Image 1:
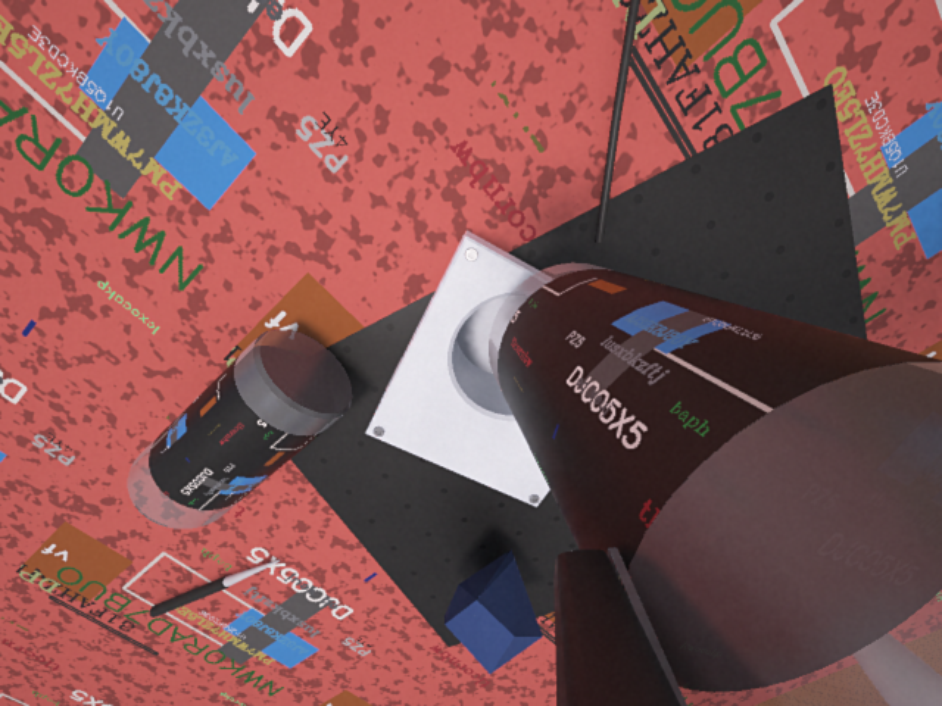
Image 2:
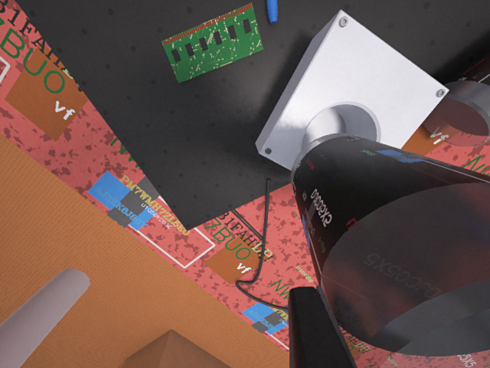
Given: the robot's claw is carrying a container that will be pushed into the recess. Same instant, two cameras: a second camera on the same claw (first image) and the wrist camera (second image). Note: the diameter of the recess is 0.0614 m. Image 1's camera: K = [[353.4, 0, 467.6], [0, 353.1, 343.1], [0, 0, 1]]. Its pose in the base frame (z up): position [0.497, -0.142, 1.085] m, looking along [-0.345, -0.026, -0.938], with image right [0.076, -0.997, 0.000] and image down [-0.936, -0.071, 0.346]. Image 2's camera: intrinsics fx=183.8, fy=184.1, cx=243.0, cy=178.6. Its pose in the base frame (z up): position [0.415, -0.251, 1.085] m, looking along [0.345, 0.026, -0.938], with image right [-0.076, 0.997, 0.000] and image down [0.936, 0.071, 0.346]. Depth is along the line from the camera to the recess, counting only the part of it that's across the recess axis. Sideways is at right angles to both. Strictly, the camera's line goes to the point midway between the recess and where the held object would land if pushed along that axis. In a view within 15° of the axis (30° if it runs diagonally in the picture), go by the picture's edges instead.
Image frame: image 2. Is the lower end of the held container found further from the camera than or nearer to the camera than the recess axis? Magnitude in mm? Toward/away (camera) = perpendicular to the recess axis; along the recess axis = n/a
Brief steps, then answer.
Image 2: leading end at (332, 174), recess at (340, 144)
Image 1: leading end at (564, 341), recess at (517, 360)
Let g be the gap along the axis, d the offset away from image 2's camera, and s the offset downward in image 2
s ≈ 22.3 mm
In image 2 it looks 4.7 mm out along the axis: 0.48 g + 0.87 d - 0.12 s = 4.7
In image 1 it looks -1.5 mm out along the axis: 0.41 g - 0.65 d - 0.64 s = -1.5
Solving: g = 23.8 mm, d = -4.6 mm
So: Nearer, 4.6 mm
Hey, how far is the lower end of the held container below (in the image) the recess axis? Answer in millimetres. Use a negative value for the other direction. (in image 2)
22.3
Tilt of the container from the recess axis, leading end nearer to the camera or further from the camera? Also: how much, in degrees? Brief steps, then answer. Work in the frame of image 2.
If it were straight, the container would be seen about 32° from end-on
It's seen about 25° from end-on
Its rear end leans 32 - 25 = 7° nearer to the camera, so its leading end points further from the camera
So: Further, 7°
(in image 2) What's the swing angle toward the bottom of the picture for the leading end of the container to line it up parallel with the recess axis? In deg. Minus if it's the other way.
4
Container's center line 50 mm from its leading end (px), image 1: (642, 407)
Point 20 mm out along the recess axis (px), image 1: (524, 379)
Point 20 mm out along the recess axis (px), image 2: (353, 149)
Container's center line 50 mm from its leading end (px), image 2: (364, 208)
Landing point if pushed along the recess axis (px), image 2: (319, 165)
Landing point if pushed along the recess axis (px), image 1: (550, 323)
